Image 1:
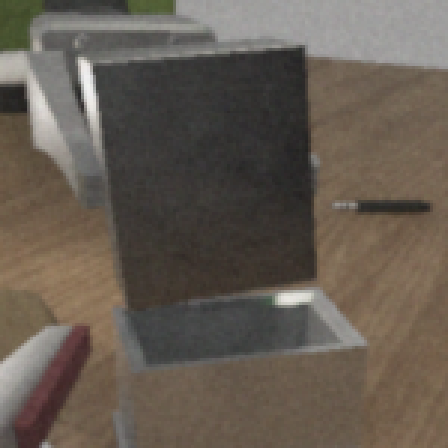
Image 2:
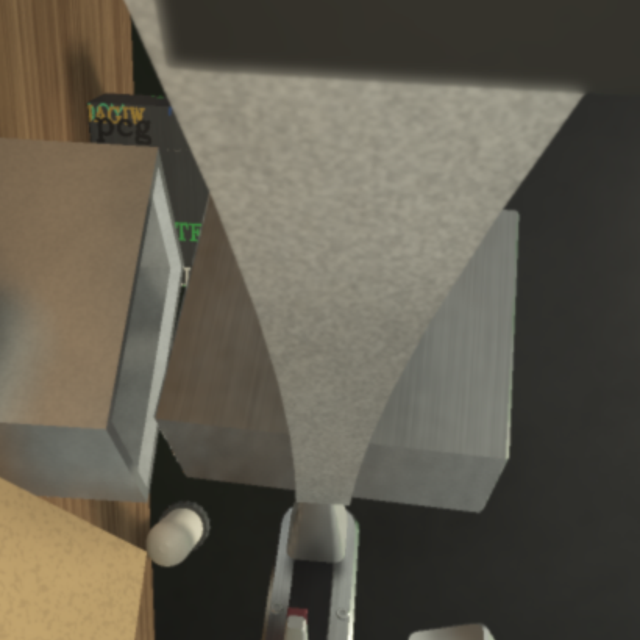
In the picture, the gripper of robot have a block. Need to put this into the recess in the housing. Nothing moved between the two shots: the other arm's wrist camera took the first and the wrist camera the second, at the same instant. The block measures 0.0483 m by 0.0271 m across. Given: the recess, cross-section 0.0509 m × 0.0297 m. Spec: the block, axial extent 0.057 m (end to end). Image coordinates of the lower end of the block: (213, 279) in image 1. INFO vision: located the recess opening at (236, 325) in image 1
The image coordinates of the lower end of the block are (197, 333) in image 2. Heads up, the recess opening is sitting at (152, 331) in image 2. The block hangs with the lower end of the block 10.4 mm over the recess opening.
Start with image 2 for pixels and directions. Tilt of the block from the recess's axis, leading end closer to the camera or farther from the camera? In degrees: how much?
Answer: Farther, 5.4°
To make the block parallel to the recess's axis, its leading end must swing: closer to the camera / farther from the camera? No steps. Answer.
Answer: Closer
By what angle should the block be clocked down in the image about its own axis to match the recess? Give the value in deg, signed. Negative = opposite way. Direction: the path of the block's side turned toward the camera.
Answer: 0.0
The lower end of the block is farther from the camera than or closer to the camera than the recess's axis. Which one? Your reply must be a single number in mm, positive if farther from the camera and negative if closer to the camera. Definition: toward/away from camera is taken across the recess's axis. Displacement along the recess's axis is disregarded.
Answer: -9
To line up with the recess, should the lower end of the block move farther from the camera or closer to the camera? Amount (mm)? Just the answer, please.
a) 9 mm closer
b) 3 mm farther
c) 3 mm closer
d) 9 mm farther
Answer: d
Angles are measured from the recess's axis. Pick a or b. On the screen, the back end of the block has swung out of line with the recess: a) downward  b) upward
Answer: a
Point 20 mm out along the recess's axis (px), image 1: (236, 253)
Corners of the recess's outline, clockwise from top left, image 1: (130, 312), (308, 294), (346, 339), (148, 362)
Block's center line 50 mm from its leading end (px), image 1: (192, 80)
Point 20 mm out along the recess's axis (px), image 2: (251, 337)
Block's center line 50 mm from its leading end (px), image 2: (461, 360)
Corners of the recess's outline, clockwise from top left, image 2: (158, 181), (179, 269), (146, 475), (116, 415)
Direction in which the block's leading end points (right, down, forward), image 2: [-0.99, -0.11, 0.10]
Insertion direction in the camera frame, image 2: [-1.00, -0.06, 0.01]
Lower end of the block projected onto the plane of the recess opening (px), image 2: (142, 330)
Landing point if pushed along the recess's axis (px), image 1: (214, 315)
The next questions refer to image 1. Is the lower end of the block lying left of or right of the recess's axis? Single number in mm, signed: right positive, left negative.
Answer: -6
